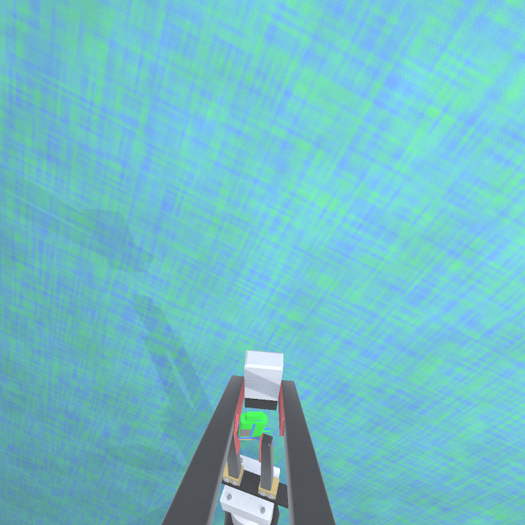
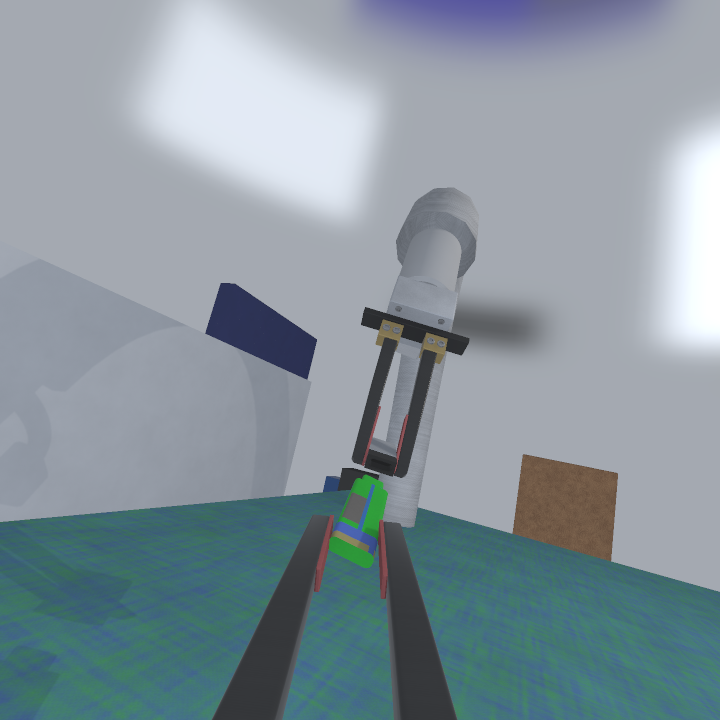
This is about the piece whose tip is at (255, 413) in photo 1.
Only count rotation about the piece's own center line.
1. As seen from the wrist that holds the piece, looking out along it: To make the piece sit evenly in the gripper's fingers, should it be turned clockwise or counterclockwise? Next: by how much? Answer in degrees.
18° counterclockwise
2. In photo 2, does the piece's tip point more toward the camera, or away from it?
away
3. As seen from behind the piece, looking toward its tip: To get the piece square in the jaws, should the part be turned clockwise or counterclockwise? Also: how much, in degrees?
18° counterclockwise
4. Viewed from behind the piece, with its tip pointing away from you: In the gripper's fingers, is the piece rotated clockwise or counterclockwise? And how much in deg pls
18° clockwise
